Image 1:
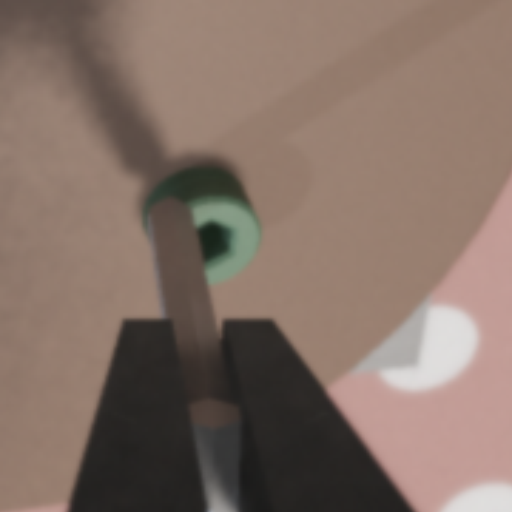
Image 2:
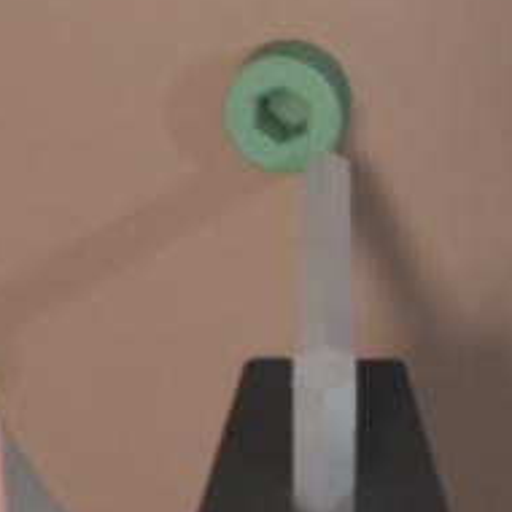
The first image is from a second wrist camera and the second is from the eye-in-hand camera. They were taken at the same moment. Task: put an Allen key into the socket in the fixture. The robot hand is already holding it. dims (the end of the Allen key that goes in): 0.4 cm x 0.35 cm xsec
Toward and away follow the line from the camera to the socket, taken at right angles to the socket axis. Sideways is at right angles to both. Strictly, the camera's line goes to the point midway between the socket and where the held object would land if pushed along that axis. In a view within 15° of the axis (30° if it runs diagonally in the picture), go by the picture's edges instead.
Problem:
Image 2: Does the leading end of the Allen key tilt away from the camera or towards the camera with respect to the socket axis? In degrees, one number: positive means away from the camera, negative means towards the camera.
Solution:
-8

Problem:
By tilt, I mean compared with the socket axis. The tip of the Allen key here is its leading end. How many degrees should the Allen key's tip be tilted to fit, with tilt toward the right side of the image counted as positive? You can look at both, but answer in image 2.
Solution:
15°

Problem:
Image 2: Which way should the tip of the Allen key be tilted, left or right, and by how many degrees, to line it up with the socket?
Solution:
Right, 15 degrees

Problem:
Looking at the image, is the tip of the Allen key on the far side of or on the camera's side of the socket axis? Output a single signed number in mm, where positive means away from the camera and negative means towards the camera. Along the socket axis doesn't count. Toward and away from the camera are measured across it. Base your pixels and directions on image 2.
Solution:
1
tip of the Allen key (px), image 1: (169, 218)
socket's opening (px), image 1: (209, 244)
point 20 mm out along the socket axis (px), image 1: (278, 401)
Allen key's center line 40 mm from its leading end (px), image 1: (213, 455)
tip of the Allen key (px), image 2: (326, 170)
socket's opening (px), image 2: (279, 118)
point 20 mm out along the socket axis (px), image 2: (217, 219)
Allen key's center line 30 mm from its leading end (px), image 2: (324, 442)
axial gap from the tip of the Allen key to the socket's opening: 1 mm
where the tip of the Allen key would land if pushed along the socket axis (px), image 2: (327, 167)
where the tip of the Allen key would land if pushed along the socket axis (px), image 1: (167, 213)
